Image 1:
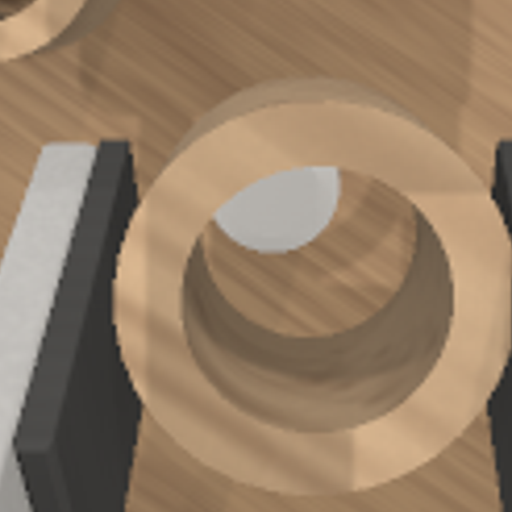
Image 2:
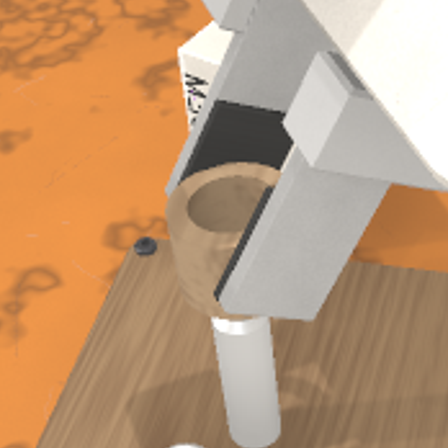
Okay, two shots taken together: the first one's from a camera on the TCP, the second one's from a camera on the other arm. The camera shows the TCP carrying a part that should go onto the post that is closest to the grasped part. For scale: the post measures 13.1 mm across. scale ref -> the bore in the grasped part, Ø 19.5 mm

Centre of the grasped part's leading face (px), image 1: (309, 233)
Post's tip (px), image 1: (271, 191)
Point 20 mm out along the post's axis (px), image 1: (256, 241)
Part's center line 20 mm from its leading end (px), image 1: (317, 297)
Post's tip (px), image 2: (238, 307)
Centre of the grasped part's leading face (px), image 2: (242, 276)
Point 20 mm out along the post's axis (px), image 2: (230, 243)
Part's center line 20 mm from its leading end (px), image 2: (232, 207)
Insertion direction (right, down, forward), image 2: [0.10, 0.70, 0.71]
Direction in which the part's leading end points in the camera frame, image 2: [0.12, 0.73, 0.67]
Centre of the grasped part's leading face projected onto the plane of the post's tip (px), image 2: (244, 292)
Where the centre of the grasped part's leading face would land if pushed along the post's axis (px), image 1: (310, 220)

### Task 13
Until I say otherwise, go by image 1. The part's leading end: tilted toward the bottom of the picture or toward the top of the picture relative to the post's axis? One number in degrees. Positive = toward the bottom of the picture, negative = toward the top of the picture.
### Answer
0

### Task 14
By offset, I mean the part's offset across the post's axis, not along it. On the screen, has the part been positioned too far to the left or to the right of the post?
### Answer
It has been positioned too far to the right.

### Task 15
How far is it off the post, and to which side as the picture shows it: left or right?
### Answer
4 mm to the right

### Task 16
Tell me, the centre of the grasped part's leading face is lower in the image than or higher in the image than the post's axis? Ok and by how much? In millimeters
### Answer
Lower, 3 mm

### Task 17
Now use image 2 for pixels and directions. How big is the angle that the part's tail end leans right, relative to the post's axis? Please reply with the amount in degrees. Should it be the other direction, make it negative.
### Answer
-1

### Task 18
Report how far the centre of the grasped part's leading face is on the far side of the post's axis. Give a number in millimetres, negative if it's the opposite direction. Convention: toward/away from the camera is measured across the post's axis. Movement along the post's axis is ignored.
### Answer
4
